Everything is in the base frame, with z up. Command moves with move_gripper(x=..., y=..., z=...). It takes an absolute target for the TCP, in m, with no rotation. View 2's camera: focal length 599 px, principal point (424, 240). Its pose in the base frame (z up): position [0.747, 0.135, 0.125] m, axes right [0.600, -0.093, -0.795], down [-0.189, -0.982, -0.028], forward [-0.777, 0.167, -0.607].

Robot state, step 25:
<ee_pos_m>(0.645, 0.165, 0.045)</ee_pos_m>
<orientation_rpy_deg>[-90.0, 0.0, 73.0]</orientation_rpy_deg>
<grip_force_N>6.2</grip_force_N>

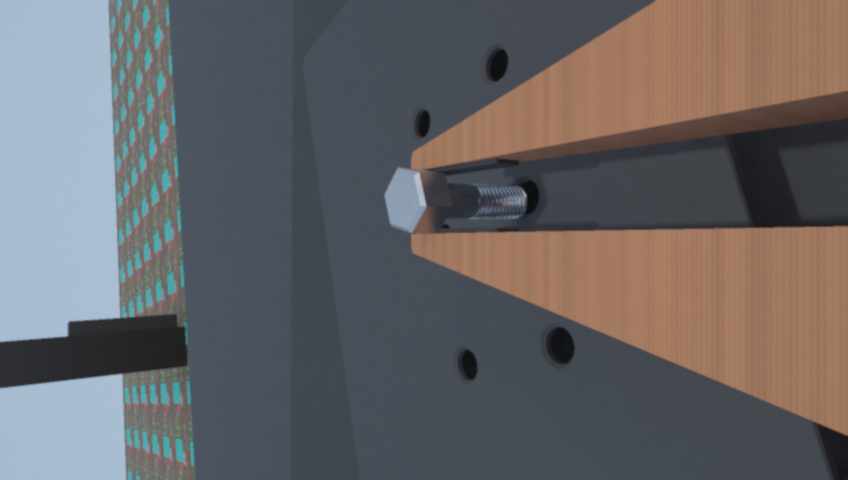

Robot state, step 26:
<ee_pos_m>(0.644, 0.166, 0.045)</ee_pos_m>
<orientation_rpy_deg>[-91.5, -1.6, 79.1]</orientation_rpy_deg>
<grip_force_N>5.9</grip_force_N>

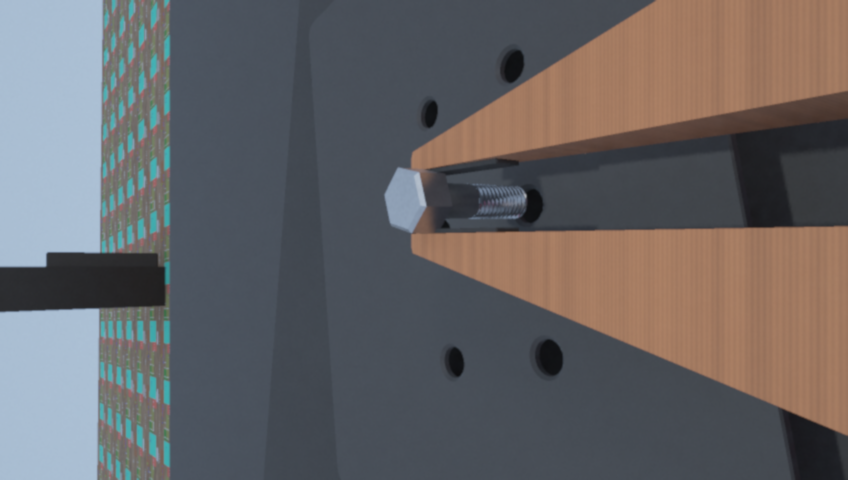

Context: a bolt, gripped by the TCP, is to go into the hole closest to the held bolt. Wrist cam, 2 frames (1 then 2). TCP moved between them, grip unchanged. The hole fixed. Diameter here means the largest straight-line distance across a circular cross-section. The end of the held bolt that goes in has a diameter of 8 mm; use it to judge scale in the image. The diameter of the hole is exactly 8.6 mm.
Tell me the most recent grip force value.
5.9 N
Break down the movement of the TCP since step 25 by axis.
(-0.001, 0.001, 0.000)
